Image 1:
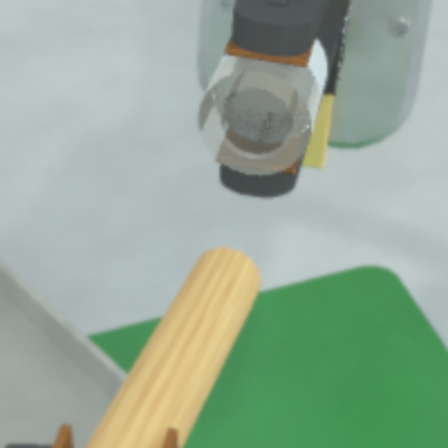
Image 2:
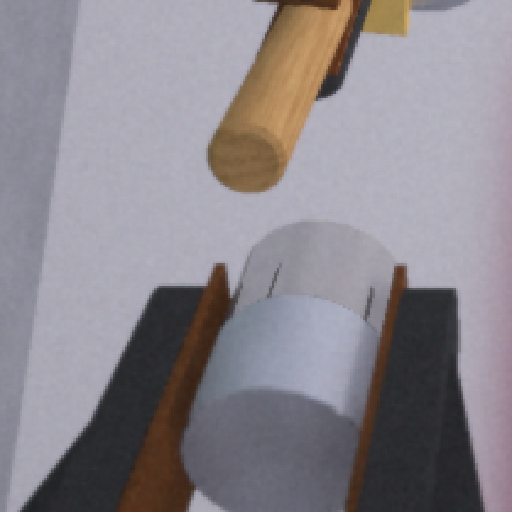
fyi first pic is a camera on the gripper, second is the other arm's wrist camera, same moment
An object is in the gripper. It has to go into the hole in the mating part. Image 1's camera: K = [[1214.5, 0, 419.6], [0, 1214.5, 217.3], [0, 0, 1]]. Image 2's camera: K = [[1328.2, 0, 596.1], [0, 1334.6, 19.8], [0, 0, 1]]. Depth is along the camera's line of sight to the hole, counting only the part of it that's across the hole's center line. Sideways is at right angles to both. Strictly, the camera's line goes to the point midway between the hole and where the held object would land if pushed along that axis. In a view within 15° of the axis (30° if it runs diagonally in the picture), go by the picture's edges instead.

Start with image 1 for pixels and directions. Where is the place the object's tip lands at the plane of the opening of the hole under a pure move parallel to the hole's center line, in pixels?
(252, 202)

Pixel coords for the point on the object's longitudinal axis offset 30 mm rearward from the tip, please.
(158, 404)

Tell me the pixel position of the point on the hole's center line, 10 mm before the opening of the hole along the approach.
(244, 152)

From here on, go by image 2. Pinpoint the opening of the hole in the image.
(324, 285)

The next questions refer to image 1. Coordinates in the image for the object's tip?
(228, 274)

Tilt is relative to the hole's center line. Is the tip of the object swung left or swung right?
It's swung right.

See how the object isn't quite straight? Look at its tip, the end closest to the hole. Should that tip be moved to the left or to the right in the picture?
Left

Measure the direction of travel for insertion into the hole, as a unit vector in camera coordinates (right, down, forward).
[0.03, -0.48, 0.88]

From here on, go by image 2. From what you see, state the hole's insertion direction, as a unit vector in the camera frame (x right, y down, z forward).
[0.00, 0.47, -0.88]

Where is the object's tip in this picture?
(245, 161)

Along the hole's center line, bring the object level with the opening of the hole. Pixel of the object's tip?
(197, 278)

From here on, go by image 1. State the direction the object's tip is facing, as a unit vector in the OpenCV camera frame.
[0.14, -0.47, 0.87]

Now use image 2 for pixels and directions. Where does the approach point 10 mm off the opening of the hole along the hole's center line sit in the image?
(340, 227)

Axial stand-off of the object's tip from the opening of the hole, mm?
21.7 mm

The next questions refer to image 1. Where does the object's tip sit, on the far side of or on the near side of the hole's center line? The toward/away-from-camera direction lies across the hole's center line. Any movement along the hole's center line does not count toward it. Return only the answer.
Far side

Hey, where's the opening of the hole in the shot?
(255, 124)
